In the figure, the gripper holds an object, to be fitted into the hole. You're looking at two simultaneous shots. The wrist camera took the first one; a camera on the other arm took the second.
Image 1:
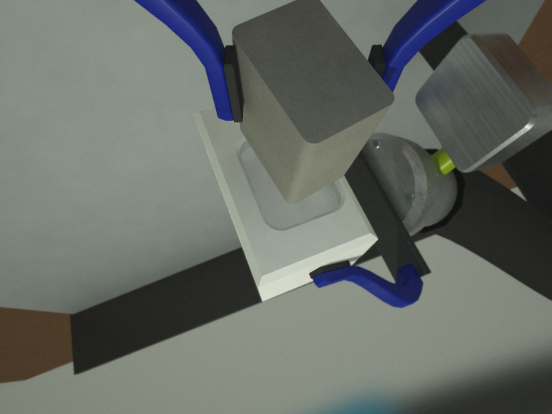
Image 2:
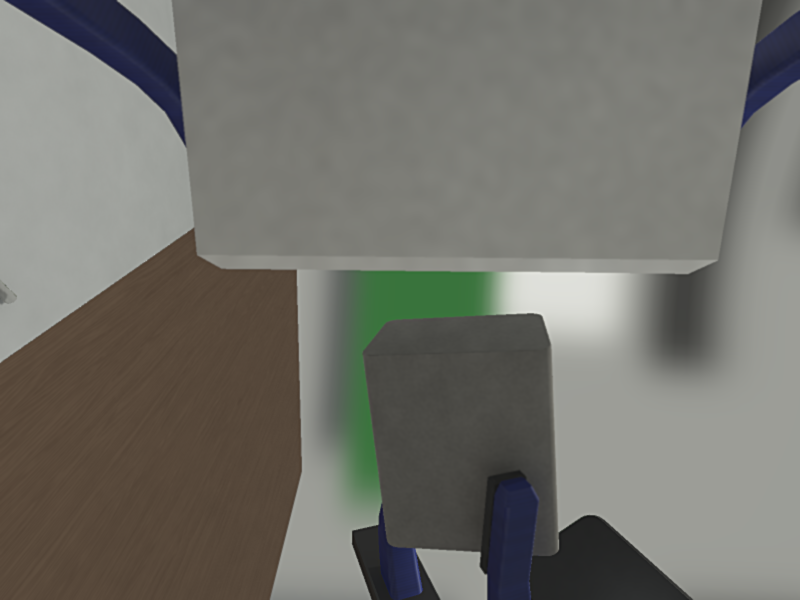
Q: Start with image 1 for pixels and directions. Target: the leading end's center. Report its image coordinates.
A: (292,149)
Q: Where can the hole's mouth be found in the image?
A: (288,171)
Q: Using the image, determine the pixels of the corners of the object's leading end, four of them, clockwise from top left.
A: (237,125), (294,97), (348,173), (289,207)
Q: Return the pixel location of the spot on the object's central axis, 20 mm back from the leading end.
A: (300,114)
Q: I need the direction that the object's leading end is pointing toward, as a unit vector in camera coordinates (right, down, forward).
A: [-0.06, 0.29, 0.96]
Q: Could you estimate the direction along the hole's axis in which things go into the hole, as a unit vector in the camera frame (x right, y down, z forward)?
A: [0.00, 0.38, 0.92]
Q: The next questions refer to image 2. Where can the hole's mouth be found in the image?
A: (459,254)
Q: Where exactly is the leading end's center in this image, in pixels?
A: (457,332)
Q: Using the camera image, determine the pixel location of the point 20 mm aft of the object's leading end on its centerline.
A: (465,428)
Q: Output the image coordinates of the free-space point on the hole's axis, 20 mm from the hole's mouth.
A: (455,357)
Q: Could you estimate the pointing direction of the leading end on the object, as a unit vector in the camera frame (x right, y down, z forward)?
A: [-0.11, -0.97, -0.22]
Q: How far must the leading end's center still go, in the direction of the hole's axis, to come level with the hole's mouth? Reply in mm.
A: 14.7 mm
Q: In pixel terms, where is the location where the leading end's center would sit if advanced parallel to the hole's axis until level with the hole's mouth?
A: (460,254)
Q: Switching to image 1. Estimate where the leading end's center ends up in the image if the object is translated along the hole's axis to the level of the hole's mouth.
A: (290,171)
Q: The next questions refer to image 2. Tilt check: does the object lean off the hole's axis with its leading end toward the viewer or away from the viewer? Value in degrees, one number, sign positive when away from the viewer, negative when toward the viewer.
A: +0.3
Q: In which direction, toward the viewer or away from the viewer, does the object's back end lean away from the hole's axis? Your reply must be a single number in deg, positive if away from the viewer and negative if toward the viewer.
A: -0.3
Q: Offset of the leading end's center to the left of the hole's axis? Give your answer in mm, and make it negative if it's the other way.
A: -0.2
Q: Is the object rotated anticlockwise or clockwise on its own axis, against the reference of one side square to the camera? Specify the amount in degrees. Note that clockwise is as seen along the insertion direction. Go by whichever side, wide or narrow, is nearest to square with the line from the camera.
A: 6.3° anticlockwise
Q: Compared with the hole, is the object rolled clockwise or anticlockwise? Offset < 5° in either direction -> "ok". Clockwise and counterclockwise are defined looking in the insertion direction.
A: Anticlockwise
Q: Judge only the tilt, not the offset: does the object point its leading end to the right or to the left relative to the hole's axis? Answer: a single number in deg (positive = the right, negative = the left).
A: -6.5
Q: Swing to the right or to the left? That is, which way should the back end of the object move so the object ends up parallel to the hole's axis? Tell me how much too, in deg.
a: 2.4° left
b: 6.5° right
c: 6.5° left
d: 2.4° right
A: c
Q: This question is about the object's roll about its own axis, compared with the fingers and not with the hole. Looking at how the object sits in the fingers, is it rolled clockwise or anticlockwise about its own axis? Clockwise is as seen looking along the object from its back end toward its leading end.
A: Anticlockwise
